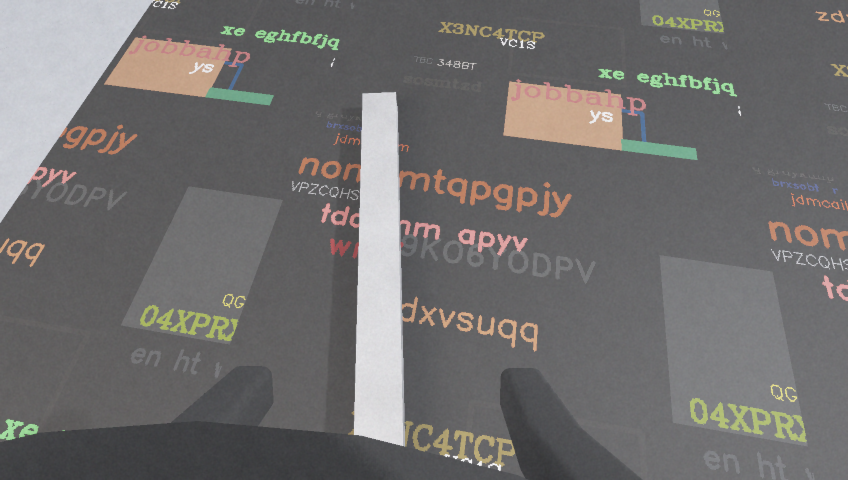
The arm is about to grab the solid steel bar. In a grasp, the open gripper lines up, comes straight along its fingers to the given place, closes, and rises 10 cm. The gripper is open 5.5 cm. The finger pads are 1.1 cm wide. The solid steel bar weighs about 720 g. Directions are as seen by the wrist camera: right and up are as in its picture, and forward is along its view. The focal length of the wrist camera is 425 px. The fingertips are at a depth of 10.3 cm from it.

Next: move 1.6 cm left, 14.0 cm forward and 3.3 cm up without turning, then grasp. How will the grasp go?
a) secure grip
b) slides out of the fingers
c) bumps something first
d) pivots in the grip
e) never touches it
a

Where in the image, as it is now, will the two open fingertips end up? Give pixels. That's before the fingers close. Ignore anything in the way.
(332, 244) and (428, 244)

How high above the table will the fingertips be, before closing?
0.9 cm
